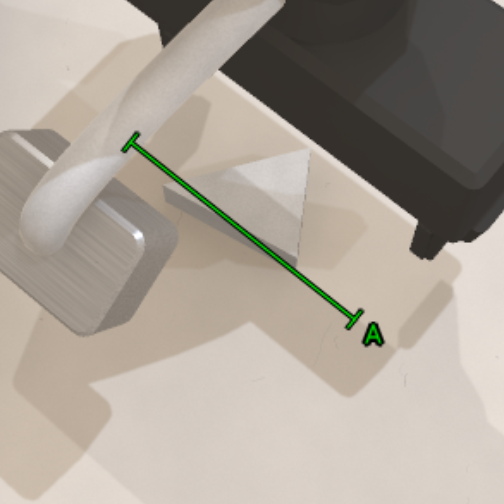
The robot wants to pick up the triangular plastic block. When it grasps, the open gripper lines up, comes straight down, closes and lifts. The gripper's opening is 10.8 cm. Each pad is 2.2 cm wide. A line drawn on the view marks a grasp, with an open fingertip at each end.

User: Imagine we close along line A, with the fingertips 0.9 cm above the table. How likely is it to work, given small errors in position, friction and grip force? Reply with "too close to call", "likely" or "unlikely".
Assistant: likely
